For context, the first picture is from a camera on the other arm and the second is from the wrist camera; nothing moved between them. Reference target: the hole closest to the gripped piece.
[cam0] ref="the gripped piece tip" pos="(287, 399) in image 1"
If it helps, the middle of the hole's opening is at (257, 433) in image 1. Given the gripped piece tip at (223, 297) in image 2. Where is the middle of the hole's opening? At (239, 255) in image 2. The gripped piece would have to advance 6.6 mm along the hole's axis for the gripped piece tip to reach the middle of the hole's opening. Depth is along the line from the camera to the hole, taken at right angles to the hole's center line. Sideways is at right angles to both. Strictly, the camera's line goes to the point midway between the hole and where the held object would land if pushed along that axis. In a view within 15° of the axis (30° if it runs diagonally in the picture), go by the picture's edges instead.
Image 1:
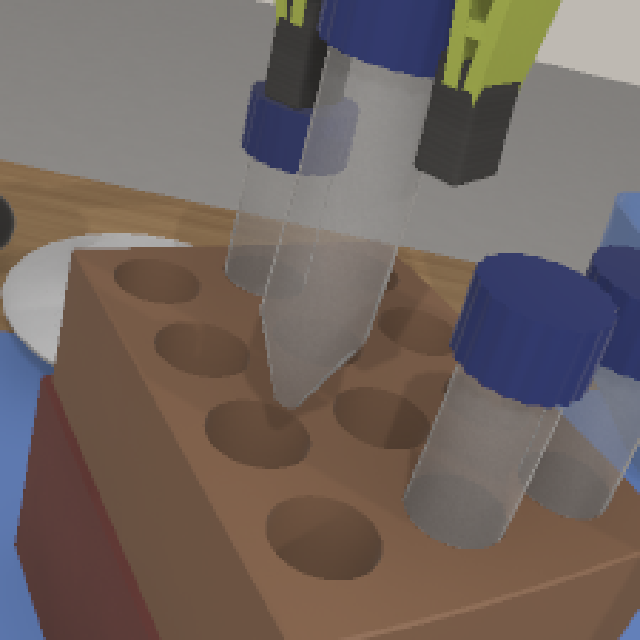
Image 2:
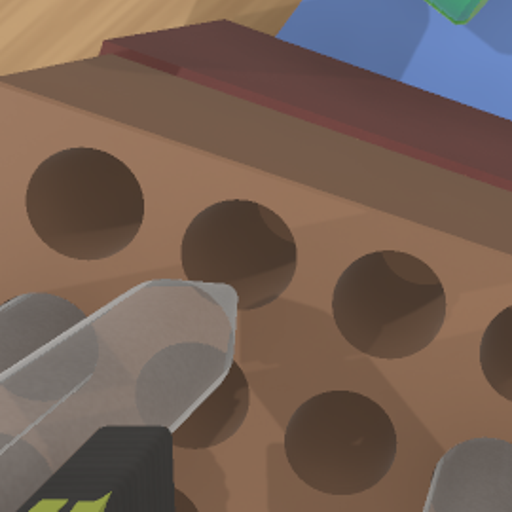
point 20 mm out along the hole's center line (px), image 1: (282, 348)
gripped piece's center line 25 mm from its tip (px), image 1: (323, 292)
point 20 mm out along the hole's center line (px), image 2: (191, 296)
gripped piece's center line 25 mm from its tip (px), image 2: (148, 359)
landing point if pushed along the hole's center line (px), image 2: (237, 284)
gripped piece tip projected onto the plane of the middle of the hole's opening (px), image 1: (279, 425)
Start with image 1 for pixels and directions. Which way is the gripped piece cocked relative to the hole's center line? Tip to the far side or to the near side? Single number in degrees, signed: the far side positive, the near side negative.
+2
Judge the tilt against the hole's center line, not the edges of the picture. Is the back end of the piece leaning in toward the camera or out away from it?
toward
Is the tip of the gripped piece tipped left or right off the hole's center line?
left
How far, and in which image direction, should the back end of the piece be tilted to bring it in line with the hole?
2° to the left
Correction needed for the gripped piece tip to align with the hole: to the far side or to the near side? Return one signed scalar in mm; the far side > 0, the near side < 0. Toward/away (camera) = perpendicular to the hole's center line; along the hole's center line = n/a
-4.4
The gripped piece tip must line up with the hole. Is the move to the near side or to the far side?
near side
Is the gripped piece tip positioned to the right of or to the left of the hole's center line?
right
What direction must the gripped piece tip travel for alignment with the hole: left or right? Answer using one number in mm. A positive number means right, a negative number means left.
-3.6
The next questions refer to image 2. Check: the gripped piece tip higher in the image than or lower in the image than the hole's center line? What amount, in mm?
lower, 5.7 mm
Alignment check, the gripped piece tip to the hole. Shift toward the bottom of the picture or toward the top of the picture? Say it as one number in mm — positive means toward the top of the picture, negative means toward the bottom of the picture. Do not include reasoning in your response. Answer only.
+5.7
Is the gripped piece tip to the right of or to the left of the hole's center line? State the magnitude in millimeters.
left, 0.5 mm
